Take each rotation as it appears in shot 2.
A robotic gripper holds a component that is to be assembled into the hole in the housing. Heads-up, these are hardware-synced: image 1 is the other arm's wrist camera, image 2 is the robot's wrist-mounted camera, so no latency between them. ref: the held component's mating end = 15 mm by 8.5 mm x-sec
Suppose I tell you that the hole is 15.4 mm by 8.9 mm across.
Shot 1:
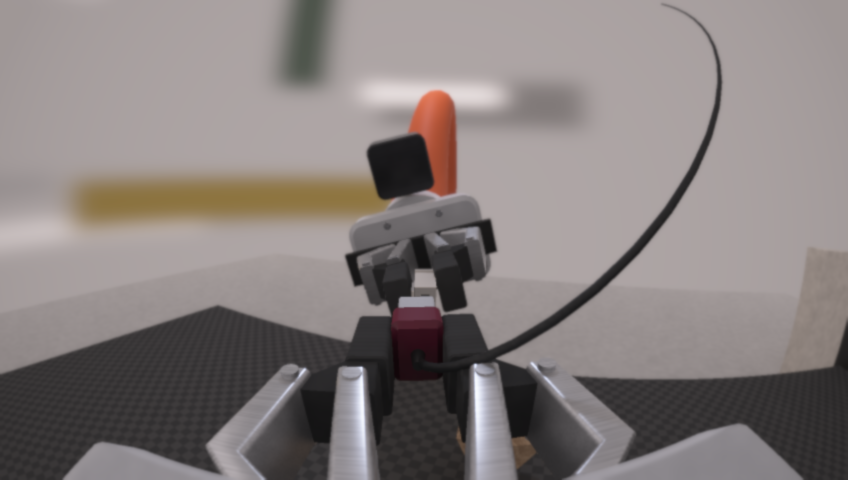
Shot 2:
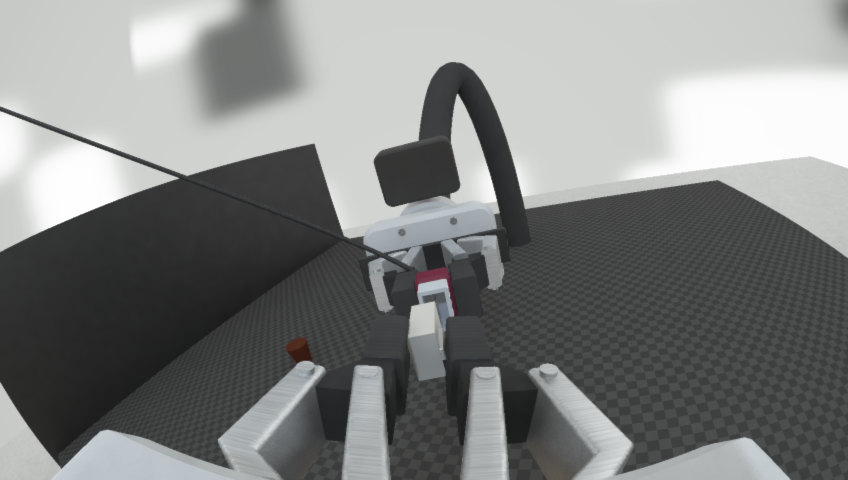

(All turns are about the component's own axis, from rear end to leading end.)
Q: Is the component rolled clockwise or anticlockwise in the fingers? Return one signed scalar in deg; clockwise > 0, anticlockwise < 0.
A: -14
